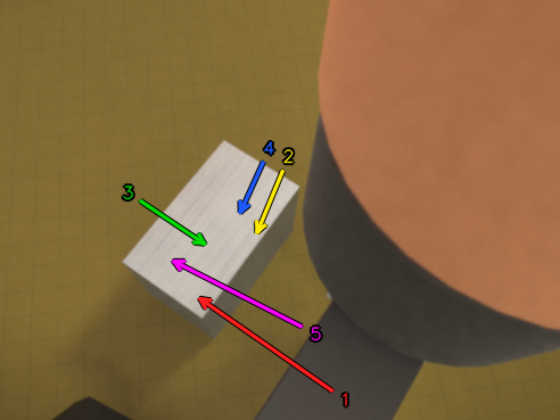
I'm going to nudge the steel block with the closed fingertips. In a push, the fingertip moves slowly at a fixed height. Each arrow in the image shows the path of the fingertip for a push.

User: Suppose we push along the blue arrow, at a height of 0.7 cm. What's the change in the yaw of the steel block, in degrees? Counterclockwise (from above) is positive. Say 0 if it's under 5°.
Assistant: 0
